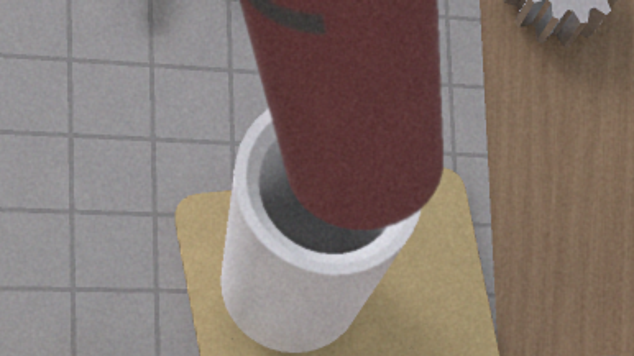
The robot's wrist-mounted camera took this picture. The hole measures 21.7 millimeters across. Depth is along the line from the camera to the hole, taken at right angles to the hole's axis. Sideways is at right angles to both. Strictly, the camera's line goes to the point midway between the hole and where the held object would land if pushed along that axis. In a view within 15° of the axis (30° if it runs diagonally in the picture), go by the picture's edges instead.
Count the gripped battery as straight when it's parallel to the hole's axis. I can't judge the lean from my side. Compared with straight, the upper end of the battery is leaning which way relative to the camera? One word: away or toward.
away

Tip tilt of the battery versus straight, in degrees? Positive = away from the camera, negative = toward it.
-8°

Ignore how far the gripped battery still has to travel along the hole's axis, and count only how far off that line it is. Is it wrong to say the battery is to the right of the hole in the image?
No

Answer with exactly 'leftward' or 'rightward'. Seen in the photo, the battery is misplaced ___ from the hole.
rightward

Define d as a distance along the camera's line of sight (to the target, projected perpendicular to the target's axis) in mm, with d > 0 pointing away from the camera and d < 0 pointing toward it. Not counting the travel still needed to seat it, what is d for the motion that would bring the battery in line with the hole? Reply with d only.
4.7

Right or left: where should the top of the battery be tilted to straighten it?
right
